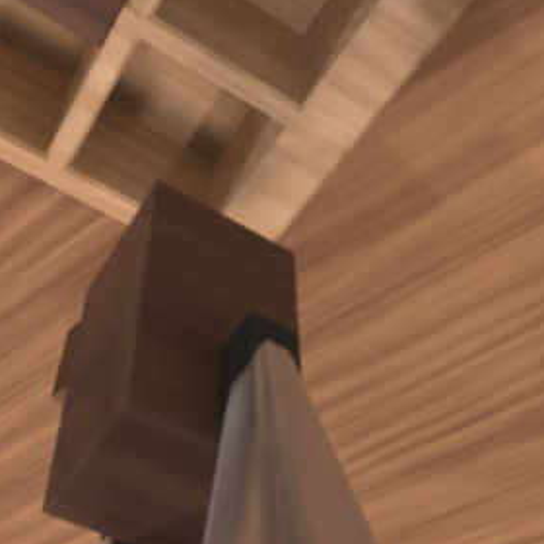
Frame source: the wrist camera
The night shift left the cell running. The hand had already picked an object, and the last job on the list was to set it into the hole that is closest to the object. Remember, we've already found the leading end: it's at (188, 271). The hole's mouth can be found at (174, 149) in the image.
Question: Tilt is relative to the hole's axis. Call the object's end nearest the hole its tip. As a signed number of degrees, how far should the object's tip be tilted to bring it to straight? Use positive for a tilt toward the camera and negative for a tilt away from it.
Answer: +4°
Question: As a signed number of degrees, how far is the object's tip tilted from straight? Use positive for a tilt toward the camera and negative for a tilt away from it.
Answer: -4°
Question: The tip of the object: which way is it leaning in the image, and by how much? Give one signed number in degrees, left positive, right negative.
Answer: 2°
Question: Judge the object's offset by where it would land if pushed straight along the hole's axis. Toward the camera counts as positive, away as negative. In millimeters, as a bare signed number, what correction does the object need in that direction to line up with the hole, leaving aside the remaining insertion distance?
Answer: 4.9
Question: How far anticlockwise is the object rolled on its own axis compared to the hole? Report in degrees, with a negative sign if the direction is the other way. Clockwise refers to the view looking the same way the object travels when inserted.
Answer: 0
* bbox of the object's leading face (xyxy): [91, 181, 289, 348]
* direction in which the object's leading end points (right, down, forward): [0.00, -0.71, 0.71]
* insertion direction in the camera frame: [0.05, -0.75, 0.66]
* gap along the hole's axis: 28.2 mm
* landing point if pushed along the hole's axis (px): (201, 177)
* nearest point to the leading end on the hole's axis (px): (158, 242)
